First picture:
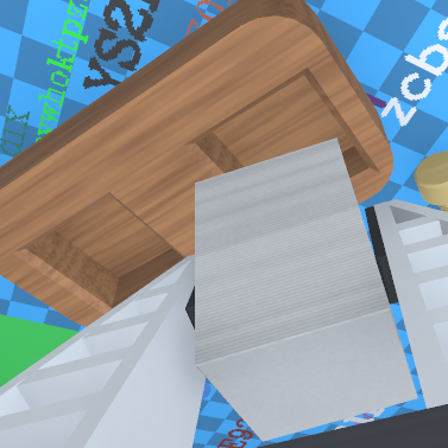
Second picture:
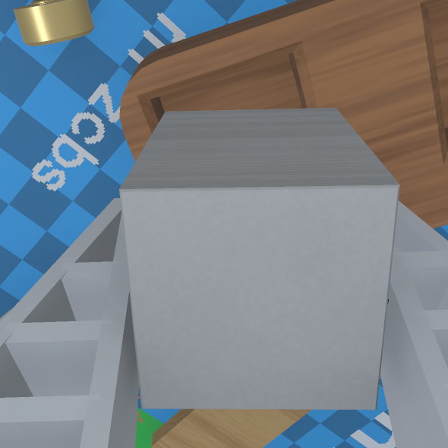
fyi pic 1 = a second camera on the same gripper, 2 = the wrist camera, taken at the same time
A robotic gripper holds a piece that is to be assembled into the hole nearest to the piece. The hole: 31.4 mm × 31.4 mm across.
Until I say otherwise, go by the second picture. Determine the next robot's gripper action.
Swing the piece's tail end 2° right and 5° to the far side, pivoting on its leading end. Turn it 16° counterclockwise, as seen from its tail end. Move the piece 1 mm to the near side. Then slide it straight in.
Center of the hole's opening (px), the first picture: (285, 160)
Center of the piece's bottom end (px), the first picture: (287, 210)
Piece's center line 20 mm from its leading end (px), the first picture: (299, 280)
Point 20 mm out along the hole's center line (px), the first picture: (290, 211)
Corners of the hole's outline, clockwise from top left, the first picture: (194, 147), (304, 78), (370, 172), (270, 226)
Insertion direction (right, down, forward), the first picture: [-0.09, -0.65, 0.76]
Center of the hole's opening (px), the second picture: (242, 147)
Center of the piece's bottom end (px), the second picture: (250, 189)
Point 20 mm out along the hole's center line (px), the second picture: (248, 183)
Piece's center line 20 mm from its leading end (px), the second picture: (253, 232)
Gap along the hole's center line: 21 mm
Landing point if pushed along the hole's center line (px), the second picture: (243, 152)
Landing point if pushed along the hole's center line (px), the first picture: (283, 157)
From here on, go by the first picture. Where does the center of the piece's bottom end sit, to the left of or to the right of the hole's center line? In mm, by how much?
Left, 1 mm
